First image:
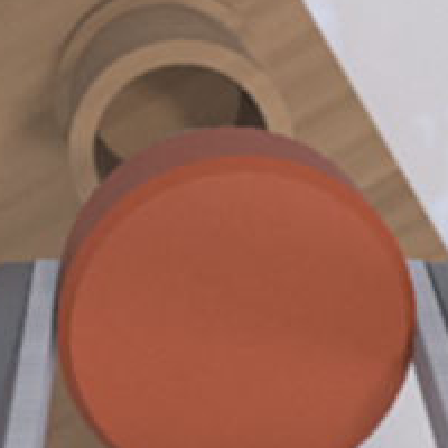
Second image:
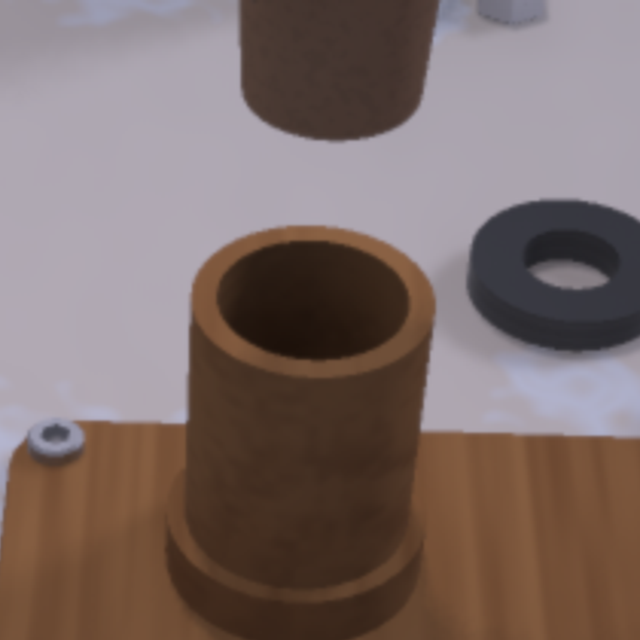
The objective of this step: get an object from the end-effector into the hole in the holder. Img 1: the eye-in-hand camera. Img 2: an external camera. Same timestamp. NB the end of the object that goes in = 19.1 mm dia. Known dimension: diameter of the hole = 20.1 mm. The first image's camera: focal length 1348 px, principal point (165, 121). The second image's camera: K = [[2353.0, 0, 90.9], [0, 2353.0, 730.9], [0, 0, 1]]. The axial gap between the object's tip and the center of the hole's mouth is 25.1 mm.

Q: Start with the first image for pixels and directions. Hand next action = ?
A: It's lined up and straight, so slide it straight in.
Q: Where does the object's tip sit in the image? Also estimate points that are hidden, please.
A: (203, 217)
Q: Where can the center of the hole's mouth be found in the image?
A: (182, 151)
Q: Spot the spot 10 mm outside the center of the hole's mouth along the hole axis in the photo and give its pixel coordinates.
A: (189, 174)
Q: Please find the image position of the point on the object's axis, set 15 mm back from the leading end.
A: (219, 269)
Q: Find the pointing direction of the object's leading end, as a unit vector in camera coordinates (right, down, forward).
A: [-0.06, -0.22, 0.97]
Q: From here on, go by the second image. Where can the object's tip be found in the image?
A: (331, 88)
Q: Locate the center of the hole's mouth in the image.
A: (313, 298)
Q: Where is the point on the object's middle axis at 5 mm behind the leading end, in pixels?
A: (335, 42)
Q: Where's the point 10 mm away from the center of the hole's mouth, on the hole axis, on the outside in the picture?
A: (319, 218)
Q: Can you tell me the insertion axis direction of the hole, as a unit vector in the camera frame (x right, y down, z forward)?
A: [0.01, 0.67, 0.75]
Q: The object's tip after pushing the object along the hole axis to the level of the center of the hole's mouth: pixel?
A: (314, 299)
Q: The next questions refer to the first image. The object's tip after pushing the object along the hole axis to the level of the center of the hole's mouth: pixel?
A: (182, 152)
